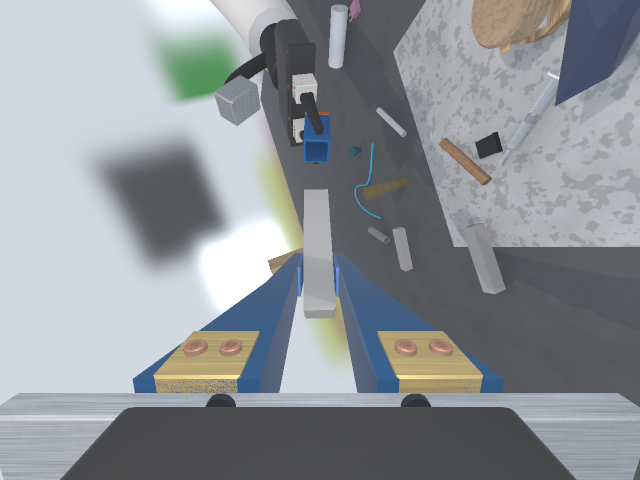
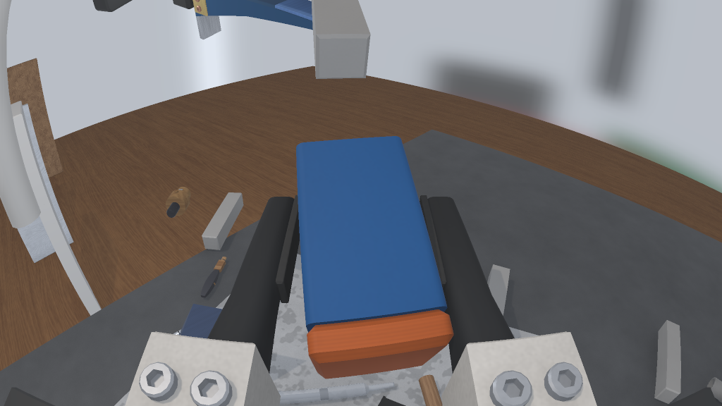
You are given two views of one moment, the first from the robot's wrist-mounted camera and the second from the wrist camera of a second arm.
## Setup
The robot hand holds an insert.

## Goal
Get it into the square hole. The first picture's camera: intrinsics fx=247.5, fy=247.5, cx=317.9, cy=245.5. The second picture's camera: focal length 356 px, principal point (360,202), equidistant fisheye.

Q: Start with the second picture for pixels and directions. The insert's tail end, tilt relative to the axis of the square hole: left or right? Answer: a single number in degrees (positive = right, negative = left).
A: 0.3

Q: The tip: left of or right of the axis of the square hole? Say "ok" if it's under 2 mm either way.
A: Right

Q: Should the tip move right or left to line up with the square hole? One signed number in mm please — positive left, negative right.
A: 3.9

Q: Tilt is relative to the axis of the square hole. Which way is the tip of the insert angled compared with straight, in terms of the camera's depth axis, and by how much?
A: Toward the camera, 1.7°

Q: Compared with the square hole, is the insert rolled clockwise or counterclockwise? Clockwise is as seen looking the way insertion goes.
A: Counterclockwise
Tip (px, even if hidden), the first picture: (315,196)
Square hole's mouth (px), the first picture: (316,151)
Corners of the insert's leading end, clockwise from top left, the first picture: (305,189), (326,189), (325,203), (306,203)
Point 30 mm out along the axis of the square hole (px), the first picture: (316,174)
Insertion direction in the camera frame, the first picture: [0.00, -0.84, 0.55]
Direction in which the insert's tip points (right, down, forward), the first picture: [-0.03, -0.84, 0.54]
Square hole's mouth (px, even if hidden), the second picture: (348,172)
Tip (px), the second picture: (342,58)
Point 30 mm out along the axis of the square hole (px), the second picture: (337,98)
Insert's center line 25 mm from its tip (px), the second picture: (337,29)
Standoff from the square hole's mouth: 52.7 mm
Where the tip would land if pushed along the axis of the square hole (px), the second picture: (363,170)
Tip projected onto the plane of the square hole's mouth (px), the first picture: (316,155)

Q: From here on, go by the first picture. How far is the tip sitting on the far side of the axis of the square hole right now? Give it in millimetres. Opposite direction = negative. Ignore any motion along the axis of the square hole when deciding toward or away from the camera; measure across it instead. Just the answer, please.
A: 3.9

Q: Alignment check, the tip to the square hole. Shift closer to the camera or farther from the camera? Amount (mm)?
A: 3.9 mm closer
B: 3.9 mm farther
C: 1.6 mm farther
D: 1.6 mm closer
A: A
